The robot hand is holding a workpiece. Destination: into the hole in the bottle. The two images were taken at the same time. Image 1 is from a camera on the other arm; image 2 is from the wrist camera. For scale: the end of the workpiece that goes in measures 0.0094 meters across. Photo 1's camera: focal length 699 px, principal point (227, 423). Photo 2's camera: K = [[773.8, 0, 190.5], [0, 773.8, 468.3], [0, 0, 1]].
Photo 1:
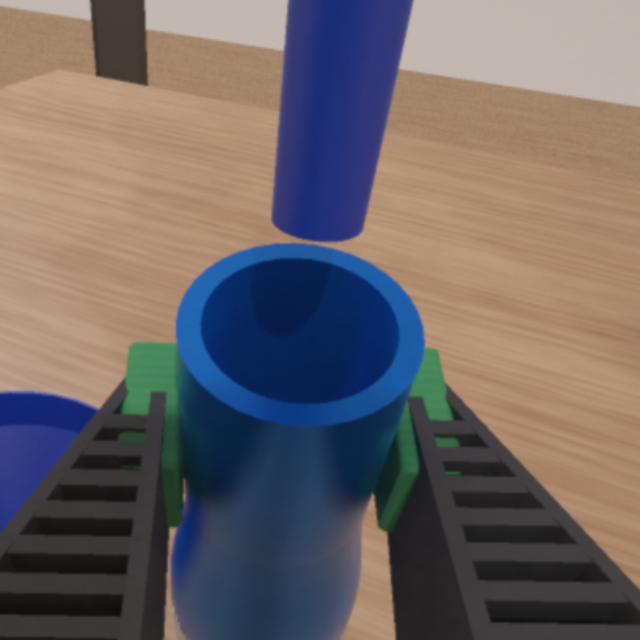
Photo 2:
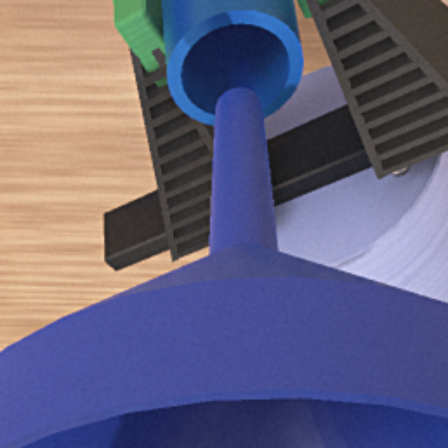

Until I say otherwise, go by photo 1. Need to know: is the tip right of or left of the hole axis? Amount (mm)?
0.2 mm right
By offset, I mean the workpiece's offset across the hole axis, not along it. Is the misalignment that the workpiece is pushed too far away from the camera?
Yes
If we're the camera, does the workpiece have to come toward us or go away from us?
toward us
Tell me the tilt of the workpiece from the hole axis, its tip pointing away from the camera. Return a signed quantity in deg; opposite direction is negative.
-14
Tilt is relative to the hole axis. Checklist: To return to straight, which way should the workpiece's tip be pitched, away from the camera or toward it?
The tip should be pitched 14° away from the camera.
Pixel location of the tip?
(317, 221)
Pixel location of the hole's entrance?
(299, 324)
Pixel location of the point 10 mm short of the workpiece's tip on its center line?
(336, 88)
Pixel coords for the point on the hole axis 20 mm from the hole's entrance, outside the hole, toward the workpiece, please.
(329, 118)
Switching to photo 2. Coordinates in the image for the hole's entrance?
(235, 73)
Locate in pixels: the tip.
(238, 110)
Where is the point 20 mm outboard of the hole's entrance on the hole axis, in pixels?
(246, 167)
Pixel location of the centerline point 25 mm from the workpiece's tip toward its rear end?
(242, 208)
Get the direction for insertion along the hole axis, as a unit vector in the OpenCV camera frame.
[-0.07, -0.92, 0.38]
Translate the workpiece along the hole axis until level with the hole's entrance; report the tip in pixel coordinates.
(233, 64)
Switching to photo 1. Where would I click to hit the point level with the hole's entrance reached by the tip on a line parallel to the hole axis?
(303, 311)
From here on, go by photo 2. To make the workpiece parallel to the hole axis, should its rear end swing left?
no
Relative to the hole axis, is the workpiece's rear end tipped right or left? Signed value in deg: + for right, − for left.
-3
